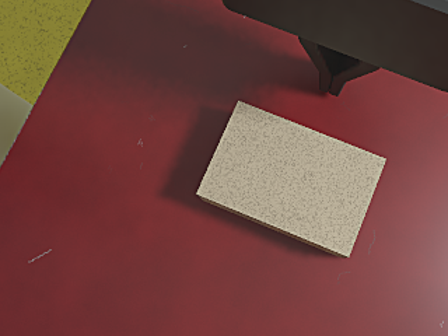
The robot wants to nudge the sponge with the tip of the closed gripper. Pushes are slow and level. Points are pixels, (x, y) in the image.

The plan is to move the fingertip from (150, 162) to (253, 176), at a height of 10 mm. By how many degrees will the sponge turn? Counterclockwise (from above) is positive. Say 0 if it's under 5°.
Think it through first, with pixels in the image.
In the image, it goes mostly right.
The center of mass is at (291, 180).
The push's line passes through the center of mass.
Pushing right, through the center of mass, slides it with almost no turn.
Answer: 0
